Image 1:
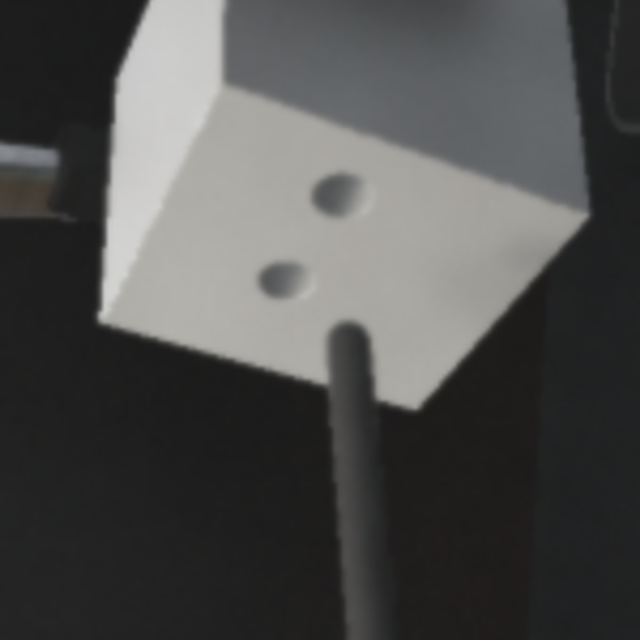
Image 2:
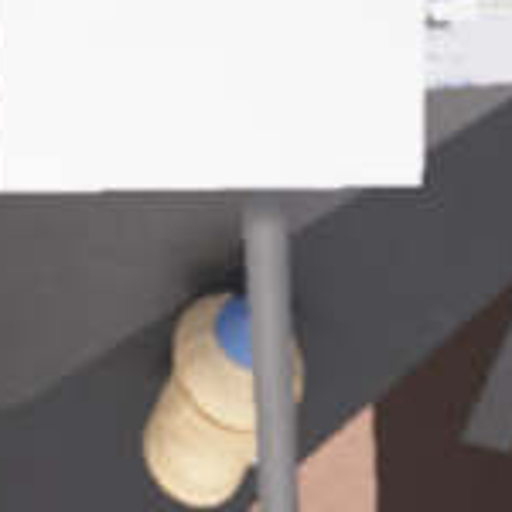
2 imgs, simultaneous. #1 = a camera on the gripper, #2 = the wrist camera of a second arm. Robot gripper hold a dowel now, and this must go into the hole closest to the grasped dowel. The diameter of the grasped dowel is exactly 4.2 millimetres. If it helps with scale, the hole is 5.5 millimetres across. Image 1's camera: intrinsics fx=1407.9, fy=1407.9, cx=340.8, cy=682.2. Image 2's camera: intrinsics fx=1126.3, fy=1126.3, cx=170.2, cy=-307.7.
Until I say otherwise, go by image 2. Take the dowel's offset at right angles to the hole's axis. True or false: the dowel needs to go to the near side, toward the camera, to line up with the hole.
True

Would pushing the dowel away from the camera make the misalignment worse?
Yes

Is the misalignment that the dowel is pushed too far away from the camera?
Yes

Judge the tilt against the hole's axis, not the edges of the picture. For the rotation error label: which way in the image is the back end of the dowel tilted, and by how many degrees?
Right, 2.6°

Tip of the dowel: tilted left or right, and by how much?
Left by 2.6°

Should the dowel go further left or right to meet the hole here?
right

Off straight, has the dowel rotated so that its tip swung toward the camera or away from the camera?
Toward the camera

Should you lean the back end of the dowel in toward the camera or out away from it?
toward
